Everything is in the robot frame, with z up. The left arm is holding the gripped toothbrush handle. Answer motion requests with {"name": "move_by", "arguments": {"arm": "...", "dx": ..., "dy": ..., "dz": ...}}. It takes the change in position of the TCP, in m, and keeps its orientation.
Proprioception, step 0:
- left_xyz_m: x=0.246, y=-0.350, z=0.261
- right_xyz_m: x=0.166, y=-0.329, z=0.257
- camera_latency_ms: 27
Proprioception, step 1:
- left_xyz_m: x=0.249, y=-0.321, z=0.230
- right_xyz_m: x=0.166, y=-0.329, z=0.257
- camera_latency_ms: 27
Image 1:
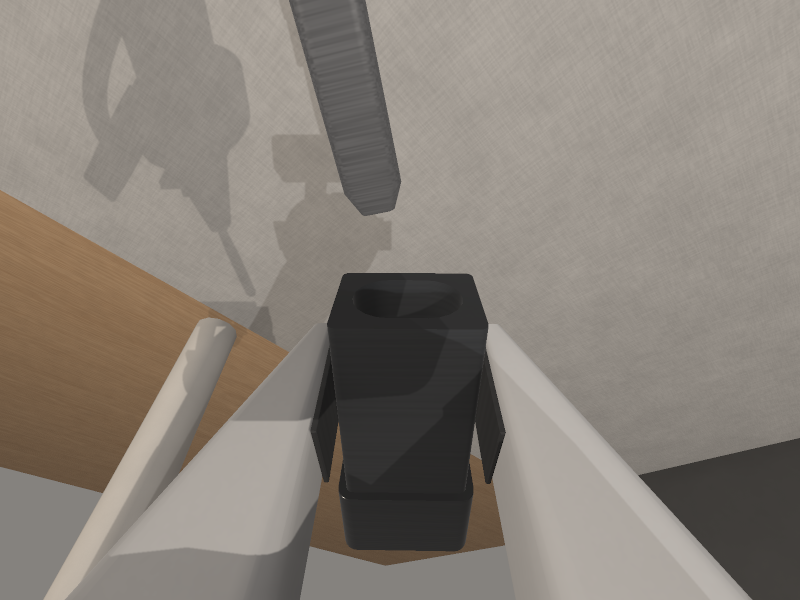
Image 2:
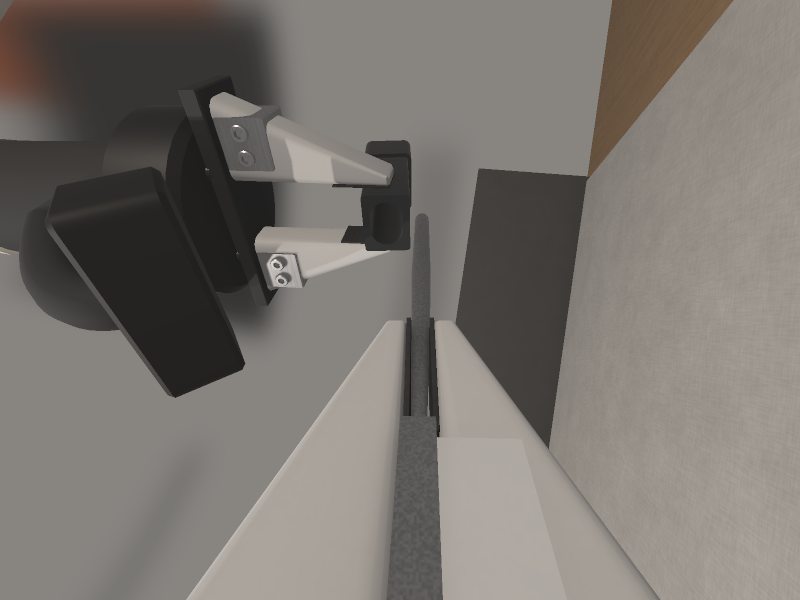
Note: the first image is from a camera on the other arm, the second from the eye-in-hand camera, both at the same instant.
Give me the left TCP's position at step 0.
x=0.246, y=-0.350, z=0.261
